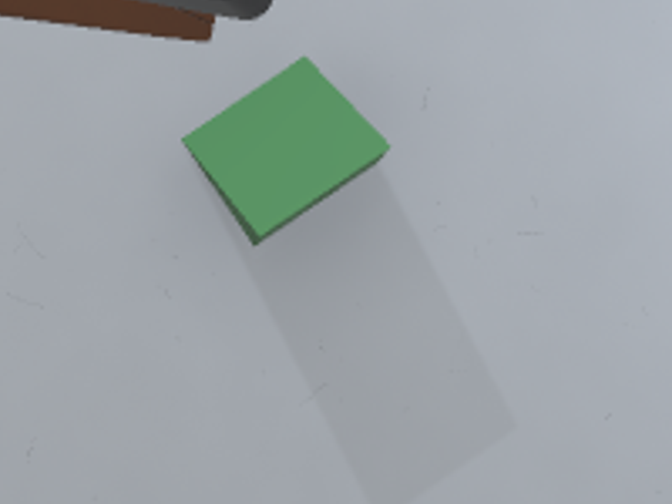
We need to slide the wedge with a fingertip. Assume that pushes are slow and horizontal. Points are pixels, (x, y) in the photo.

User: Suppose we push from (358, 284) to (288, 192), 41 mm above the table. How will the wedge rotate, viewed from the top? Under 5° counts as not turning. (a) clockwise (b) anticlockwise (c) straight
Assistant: a
